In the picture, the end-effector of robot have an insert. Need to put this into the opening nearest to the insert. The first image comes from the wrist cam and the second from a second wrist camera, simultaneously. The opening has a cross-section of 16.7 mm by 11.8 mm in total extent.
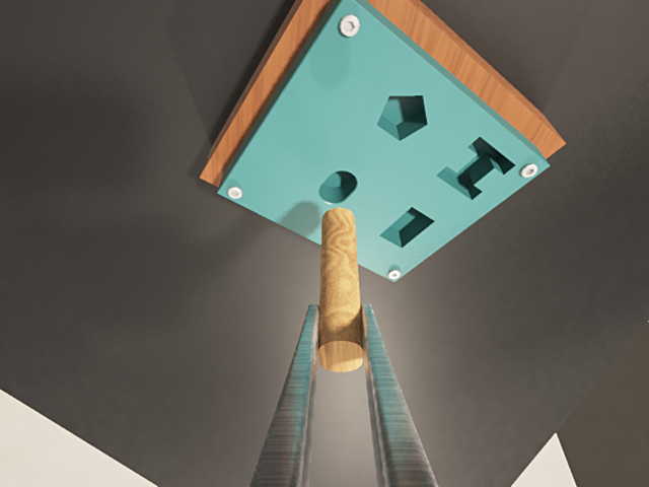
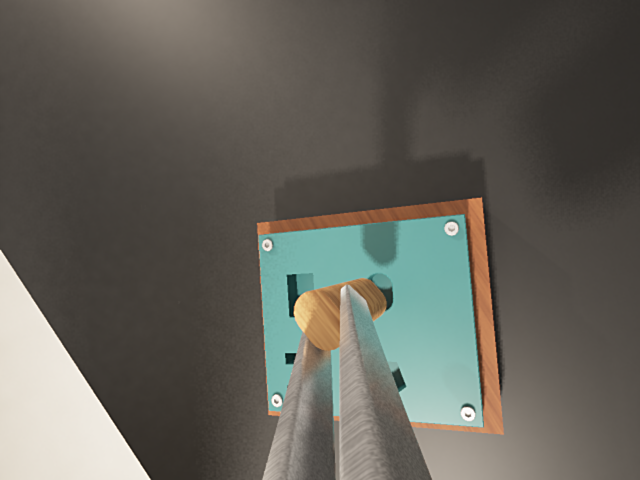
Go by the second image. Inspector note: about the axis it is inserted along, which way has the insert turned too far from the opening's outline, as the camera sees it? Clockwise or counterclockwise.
counterclockwise

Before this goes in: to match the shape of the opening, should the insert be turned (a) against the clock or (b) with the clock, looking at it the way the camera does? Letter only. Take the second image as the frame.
b

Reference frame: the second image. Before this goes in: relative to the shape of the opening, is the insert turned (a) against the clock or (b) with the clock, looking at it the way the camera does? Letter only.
a
